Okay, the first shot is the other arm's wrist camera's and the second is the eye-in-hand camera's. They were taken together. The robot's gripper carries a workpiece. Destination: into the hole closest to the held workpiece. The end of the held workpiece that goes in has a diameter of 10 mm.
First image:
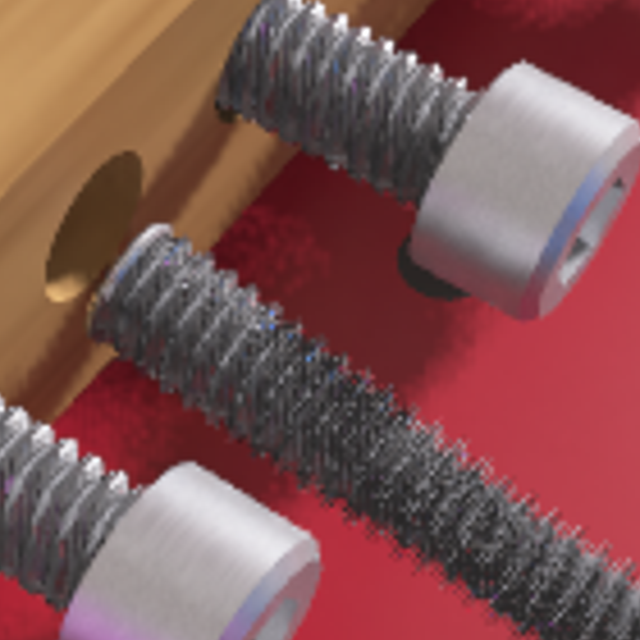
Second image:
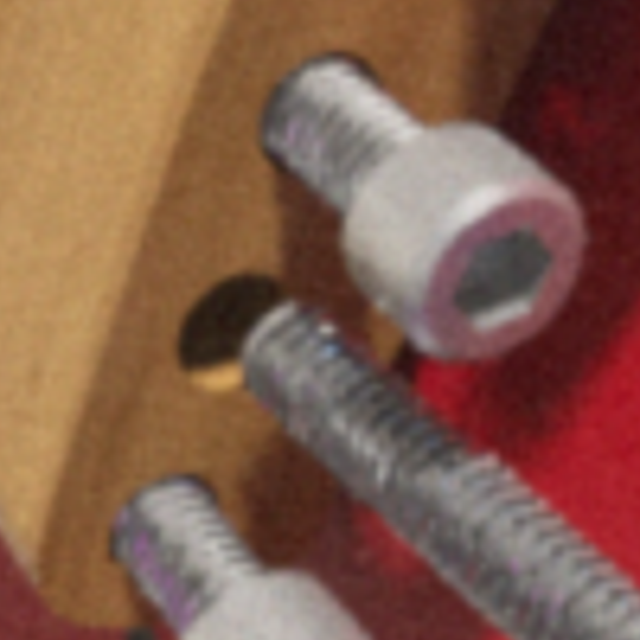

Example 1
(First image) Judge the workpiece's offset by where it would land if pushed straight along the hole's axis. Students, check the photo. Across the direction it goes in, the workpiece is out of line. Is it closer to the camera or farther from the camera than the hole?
Farther

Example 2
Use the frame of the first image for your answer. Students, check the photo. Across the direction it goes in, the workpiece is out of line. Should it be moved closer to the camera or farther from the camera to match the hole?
Closer

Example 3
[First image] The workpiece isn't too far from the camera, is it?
Yes, it is.

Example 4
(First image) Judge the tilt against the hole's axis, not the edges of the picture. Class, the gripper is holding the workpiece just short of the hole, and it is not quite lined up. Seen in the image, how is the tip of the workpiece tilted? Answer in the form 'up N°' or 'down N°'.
up 5.1°

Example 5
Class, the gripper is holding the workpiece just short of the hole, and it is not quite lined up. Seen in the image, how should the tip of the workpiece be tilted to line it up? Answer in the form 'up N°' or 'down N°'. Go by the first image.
down 5.1°

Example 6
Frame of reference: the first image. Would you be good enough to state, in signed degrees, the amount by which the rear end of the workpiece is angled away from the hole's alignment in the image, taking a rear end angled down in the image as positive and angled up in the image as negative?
+5.1°

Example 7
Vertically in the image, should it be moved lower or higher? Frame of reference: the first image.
Higher

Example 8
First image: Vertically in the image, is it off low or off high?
Low

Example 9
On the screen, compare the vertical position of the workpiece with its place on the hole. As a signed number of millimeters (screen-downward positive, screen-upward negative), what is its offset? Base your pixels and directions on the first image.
+2.0 mm

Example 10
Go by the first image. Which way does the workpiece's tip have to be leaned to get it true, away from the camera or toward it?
Away

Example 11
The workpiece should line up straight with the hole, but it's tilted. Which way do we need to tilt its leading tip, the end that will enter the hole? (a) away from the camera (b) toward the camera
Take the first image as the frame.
a

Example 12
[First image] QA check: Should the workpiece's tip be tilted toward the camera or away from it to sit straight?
The tip should be tilted 6.2° away from the camera.
